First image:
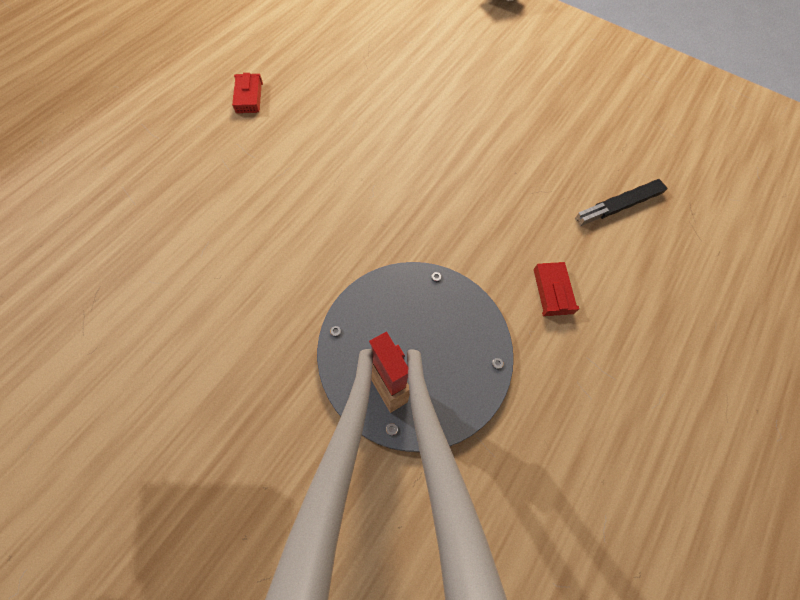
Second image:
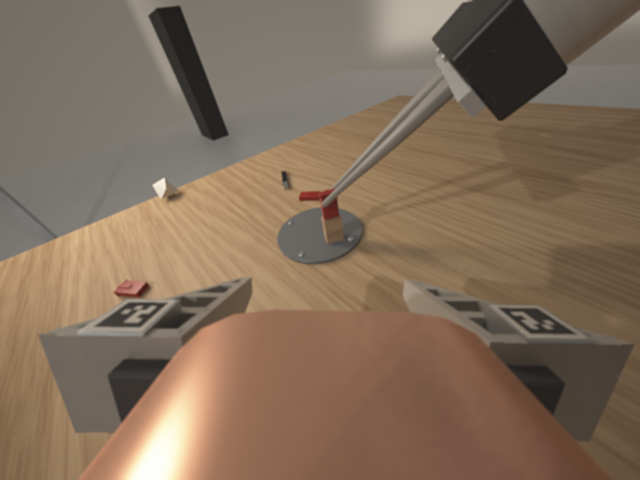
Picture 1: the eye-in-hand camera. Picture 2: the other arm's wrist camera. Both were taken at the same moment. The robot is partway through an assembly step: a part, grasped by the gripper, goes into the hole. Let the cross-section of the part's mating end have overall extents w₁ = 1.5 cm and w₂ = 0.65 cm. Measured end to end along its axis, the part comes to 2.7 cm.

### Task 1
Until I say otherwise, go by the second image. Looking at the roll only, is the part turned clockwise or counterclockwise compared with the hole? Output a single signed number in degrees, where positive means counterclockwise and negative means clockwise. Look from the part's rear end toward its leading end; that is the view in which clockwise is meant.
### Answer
-1
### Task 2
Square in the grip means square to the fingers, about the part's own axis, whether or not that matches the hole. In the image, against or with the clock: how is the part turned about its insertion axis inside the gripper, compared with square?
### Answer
against the clock
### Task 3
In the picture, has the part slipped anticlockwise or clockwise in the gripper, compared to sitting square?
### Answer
anticlockwise
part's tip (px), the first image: [389, 375]
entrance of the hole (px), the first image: [389, 375]
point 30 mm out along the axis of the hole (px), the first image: [389, 354]
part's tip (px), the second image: [331, 216]
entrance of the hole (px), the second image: [331, 216]
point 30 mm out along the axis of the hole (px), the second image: [327, 189]
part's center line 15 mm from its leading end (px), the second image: [329, 203]
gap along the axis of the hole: 0.1 mm
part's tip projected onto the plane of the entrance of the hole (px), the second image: [331, 216]
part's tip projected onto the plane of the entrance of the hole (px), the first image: [389, 375]
